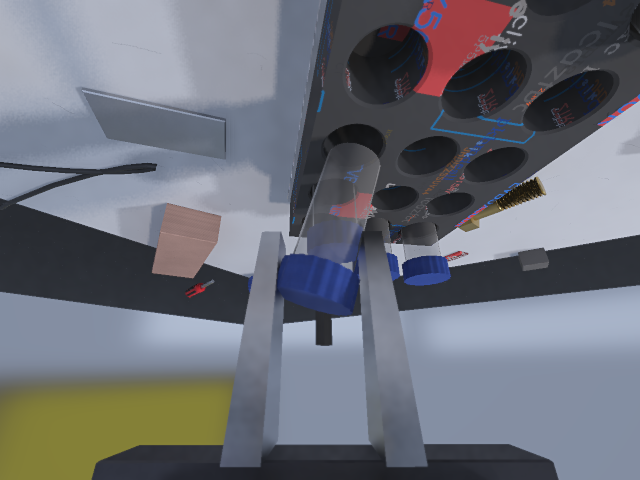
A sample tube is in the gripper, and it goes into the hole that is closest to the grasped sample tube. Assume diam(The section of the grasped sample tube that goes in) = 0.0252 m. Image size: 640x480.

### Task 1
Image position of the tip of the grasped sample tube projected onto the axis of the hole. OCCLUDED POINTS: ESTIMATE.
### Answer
(353, 157)
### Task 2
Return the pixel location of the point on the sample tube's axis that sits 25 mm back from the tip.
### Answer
(340, 205)
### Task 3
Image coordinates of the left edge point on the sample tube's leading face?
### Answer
(331, 159)
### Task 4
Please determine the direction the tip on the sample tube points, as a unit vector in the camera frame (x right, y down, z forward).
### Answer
[0.28, -0.88, 0.39]
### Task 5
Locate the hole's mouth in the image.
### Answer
(353, 149)
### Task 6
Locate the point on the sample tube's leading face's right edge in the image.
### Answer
(377, 164)
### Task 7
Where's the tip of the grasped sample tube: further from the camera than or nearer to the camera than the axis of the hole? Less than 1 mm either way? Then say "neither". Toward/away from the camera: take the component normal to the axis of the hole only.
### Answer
Further
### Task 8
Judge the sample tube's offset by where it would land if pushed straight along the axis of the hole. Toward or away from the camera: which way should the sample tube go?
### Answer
Toward the camera
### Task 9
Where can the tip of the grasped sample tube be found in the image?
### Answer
(353, 161)
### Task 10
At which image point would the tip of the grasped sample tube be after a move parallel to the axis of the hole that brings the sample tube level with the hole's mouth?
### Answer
(353, 153)
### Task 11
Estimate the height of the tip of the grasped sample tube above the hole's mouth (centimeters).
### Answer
0.50
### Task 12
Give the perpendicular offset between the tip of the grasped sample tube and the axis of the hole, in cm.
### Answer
0.26
